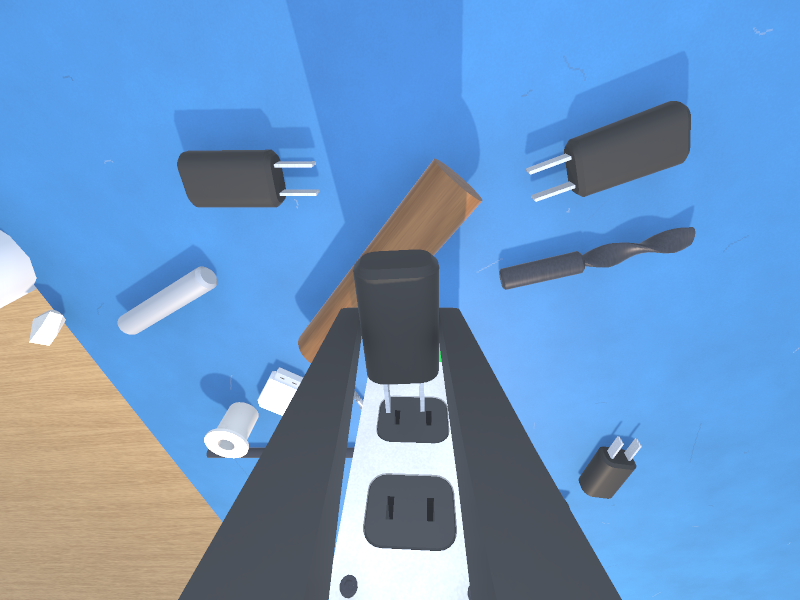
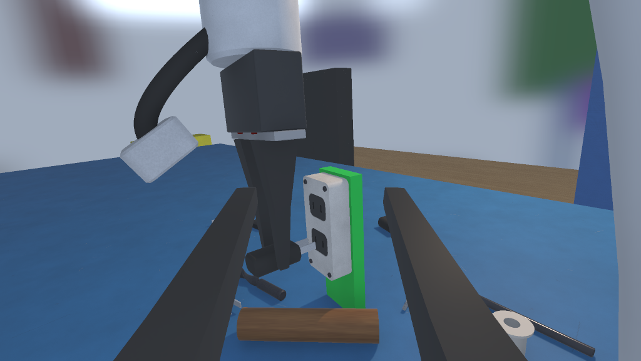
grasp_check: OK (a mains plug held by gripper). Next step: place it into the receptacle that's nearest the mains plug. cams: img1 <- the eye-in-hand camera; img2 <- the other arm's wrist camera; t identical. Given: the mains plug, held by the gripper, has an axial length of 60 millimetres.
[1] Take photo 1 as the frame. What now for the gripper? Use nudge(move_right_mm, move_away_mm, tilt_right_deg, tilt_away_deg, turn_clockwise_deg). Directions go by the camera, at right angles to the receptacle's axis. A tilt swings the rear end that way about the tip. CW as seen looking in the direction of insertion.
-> nudge(2.9, 2.8, 2, -1, 3)
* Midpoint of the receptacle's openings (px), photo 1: (412, 417)
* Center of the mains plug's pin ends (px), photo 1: (405, 406)
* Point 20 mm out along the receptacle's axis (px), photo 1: (412, 381)
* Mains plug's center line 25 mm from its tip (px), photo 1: (401, 354)
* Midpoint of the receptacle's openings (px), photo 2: (319, 241)
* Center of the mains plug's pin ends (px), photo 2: (311, 243)
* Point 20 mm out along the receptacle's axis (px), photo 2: (300, 248)
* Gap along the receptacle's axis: 9.7 mm
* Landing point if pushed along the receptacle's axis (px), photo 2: (320, 240)
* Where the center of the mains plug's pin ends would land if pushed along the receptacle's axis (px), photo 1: (405, 423)

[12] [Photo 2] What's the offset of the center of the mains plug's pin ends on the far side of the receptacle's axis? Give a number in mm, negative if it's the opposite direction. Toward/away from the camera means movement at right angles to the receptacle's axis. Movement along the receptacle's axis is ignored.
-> -3.8

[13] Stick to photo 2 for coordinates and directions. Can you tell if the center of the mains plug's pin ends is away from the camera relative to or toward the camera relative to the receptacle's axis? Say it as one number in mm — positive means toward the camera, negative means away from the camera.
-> 3.8
